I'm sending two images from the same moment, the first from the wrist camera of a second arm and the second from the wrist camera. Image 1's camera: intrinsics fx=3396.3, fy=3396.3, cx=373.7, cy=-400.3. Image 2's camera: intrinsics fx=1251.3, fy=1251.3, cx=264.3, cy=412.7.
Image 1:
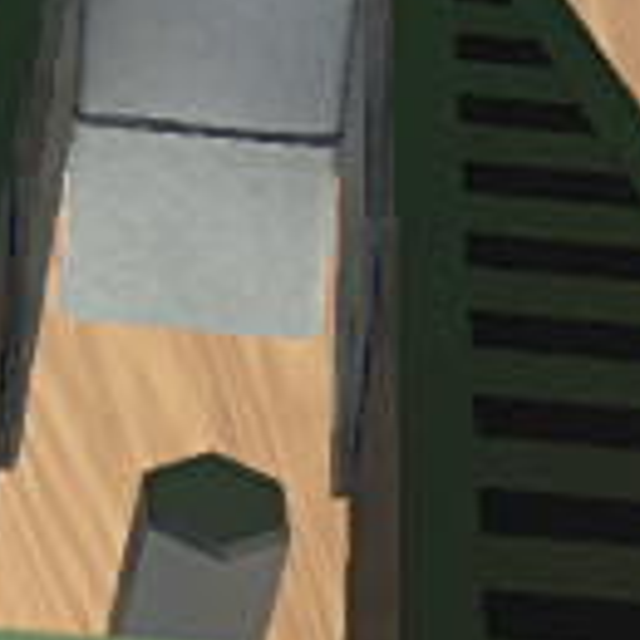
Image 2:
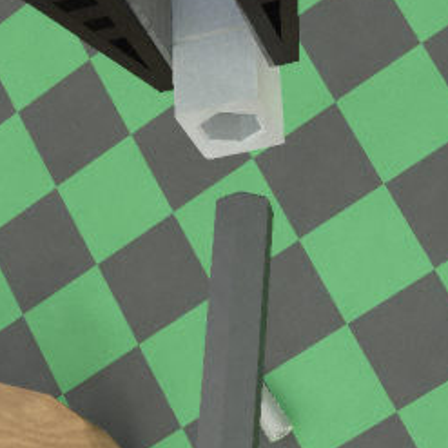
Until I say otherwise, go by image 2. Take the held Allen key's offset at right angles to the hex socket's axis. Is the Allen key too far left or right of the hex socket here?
right
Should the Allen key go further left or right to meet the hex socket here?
left
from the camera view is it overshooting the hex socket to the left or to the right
to the right
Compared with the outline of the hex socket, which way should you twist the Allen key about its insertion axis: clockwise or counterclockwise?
Twist it counterclockwise.
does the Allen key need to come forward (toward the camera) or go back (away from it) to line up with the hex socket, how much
back, 3.4 mm
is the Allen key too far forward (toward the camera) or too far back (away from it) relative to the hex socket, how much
too far forward, 3.4 mm
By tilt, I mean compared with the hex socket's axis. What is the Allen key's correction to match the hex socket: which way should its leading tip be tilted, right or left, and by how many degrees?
Left, 7 degrees
